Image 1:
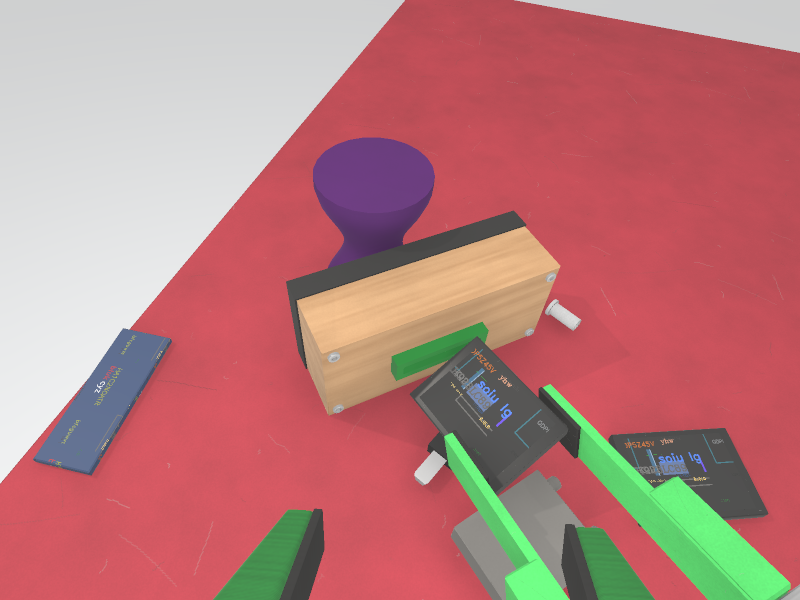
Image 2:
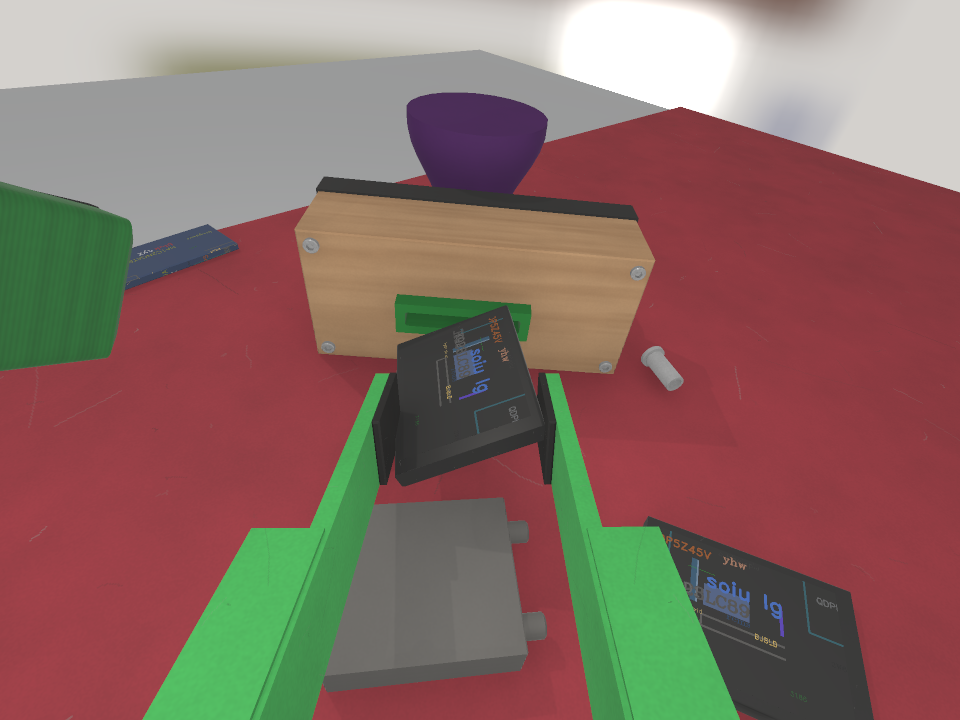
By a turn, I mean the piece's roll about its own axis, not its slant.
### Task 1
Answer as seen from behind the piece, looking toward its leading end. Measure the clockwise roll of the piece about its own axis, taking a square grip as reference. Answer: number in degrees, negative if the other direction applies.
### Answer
-19

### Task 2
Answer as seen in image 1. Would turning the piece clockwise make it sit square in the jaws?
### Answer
yes

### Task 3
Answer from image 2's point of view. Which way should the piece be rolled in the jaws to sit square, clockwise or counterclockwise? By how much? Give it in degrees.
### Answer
clockwise, 19 degrees
